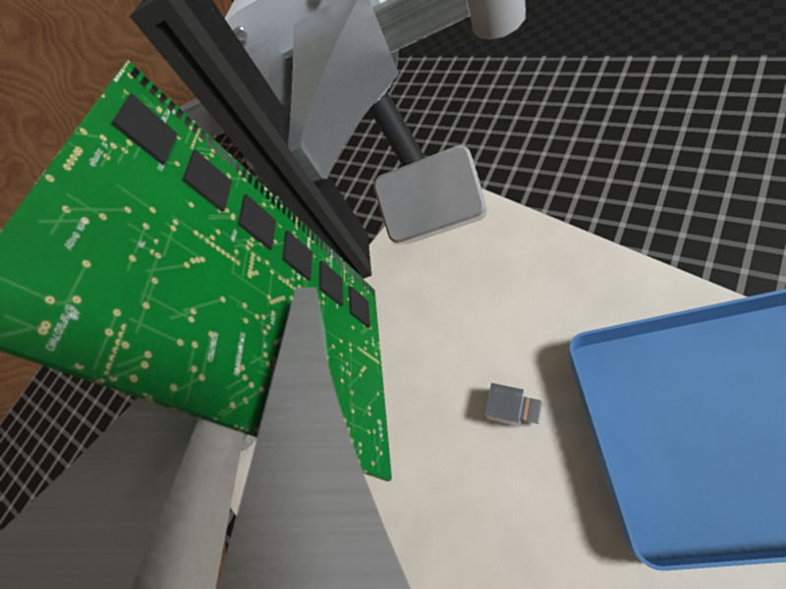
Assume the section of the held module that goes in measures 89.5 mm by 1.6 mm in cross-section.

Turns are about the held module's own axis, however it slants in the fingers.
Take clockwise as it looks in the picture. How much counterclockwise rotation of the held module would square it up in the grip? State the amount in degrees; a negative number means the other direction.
-31

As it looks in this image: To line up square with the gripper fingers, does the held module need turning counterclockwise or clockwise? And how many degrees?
Clockwise, 31°

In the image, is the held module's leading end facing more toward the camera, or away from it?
Away
